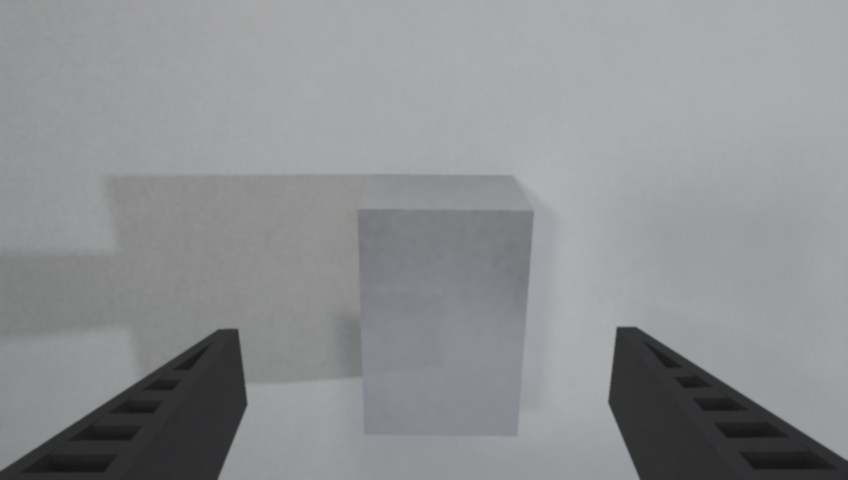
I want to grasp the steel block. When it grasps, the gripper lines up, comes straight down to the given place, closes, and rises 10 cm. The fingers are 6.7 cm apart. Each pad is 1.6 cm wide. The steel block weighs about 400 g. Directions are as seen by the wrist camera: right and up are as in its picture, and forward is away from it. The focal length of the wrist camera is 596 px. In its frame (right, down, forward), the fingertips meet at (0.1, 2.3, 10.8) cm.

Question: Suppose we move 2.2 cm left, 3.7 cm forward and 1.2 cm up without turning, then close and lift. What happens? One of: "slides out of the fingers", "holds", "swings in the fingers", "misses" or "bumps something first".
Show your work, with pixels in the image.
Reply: Open fingertips: (198, 284) and (472, 283)
Their height above the table: 0.6 cm
Way in: a finger hits the steel block at (496, 360).
Answer: bumps something first

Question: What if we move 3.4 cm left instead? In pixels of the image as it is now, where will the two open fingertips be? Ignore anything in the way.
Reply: (55, 367) and (423, 365)

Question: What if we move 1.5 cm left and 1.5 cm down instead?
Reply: (159, 449) and (528, 447)
